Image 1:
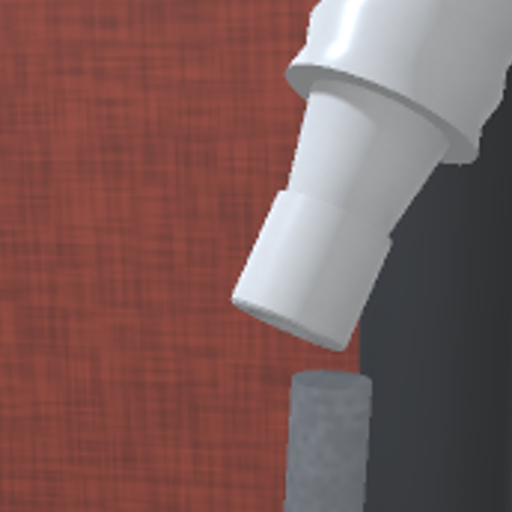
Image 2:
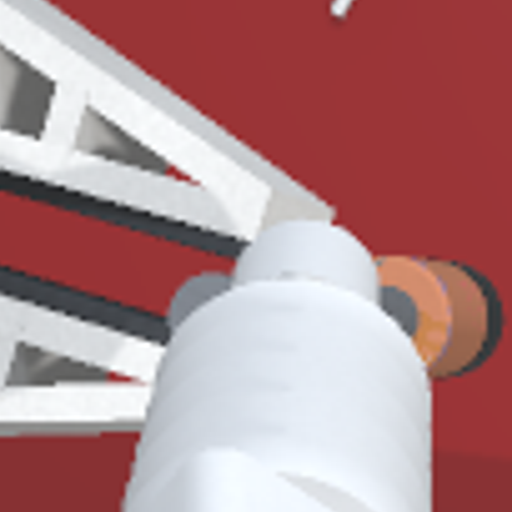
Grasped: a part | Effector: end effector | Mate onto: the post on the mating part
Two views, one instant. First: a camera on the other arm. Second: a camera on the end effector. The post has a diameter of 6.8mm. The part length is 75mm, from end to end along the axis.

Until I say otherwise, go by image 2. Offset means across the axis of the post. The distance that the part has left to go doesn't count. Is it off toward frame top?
Yes
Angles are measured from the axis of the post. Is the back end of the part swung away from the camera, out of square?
No
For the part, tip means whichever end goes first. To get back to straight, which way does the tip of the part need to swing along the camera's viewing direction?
Toward the camera
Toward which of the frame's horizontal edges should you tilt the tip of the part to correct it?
Toward the bottom edge
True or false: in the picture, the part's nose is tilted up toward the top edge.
True
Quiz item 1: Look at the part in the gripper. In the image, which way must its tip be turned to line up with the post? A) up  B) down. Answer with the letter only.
B
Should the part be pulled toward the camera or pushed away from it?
pushed
